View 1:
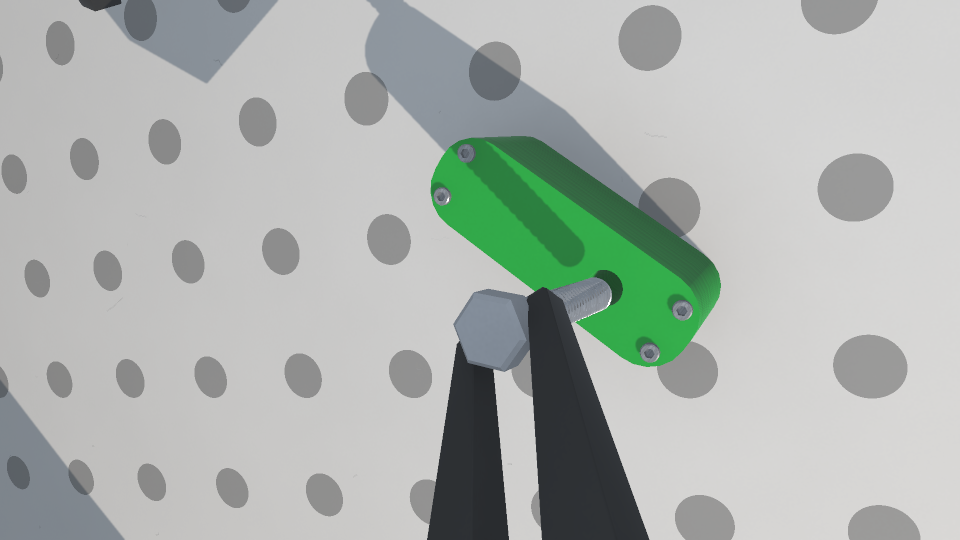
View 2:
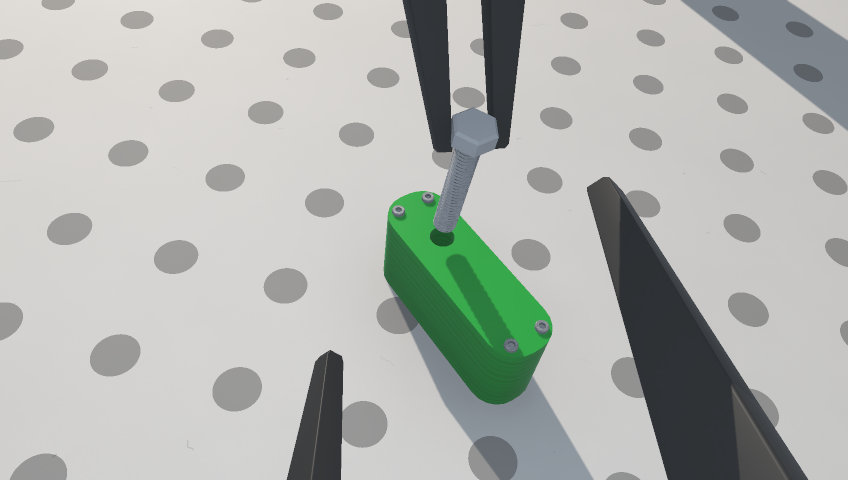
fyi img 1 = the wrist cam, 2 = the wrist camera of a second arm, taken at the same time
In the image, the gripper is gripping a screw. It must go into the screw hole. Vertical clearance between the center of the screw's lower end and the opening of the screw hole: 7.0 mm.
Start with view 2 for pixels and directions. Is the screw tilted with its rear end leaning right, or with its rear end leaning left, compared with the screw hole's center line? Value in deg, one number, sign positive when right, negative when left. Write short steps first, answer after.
Leading end at (444, 223)
30 mm back along its center line: (462, 167)
If it were straight, that would be at (456, 160)
The difference has a component of 7.5 px right
At about 3.32 px/mm, that's 7.5 / 3.32 = 2.3 mm
Its rear end leans asin(2.3 / 30) = 4° that way, so its leading end points left
Answer: 4
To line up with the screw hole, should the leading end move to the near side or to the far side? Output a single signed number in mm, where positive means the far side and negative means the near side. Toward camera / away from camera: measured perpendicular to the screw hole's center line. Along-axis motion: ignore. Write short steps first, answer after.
View 2: leading end at (444, 223), screw hole at (442, 236)
View 1: leading end at (596, 294), screw hole at (604, 288)
Let g be the gap along the axis, d the offset away from view 2's camera, and s the offset to the right in view 2
s ≈ 0.0 mm
In view 2 it looks 4.5 mm out along the axis: 0.63 g + 0.77 d = 4.5
In view 1 it looks 0.1 mm across the axis (down is positive): 0.91 d - 0.42 s = 0.1
Solving: g = 7.0 mm, d = 0.1 mm
Answer: -0.1
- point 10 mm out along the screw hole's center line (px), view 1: (591, 296)
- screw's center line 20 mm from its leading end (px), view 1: (558, 307)
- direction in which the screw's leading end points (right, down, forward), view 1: [0.51, -0.10, 0.86]
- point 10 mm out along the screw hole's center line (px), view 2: (445, 218)
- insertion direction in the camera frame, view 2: [-0.09, 0.62, 0.78]
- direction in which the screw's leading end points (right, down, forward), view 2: [-0.15, 0.54, 0.83]
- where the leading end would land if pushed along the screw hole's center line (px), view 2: (442, 236)
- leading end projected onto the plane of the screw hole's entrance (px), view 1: (604, 288)
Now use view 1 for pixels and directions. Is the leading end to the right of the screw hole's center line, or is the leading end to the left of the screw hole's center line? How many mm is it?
0.1 mm right
